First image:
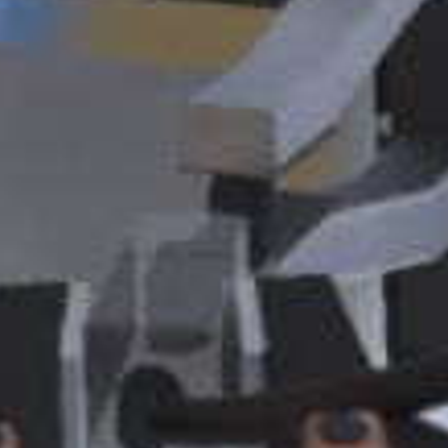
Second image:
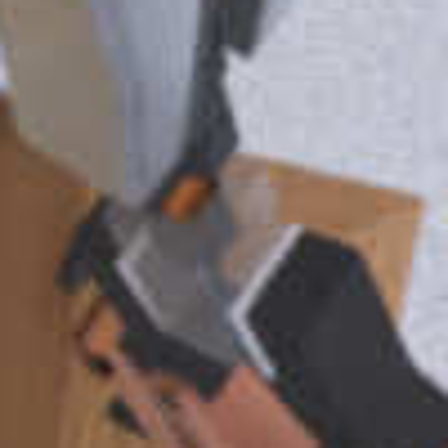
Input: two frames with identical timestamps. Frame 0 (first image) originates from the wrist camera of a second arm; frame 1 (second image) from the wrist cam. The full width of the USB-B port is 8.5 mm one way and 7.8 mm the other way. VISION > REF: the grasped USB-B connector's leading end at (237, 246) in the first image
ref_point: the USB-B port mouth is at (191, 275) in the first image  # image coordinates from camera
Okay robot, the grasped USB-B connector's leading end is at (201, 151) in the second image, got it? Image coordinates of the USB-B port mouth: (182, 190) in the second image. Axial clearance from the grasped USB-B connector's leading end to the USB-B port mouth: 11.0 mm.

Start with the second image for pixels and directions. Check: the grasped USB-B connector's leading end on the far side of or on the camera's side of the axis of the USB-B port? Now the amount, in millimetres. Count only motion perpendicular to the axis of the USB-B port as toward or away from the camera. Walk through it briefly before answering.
The second image: leading end at (201, 151), USB-B port at (182, 190)
The first image: leading end at (237, 246), USB-B port at (191, 275)
Let g be the gap along the axis, d the offset away from the second image's camera, and s the offset to the right in the second image
s ≈ 3.5 mm
In the second image it looks 3.2 mm out along the axis: 0.56 g + 0.83 d - 0.02 s = 3.2
In the first image it looks 5.4 mm out along the axis: 0.39 g - 0.8 d - 0.46 s = 5.4
Solving: g = 10.9 mm, d = -3.4 mm
=> Camera's side, 3.4 mm
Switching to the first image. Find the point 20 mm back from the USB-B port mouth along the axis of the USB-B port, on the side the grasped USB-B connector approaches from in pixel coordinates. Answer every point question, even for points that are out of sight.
(209, 217)
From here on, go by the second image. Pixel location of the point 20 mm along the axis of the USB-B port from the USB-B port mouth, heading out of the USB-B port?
(145, 90)
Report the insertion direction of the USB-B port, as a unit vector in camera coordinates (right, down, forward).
[0.26, 0.38, 0.89]
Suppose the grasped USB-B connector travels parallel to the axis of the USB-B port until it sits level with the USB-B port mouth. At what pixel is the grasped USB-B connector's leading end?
(218, 202)
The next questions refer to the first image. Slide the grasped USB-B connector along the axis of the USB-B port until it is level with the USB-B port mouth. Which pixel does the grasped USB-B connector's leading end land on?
(229, 280)
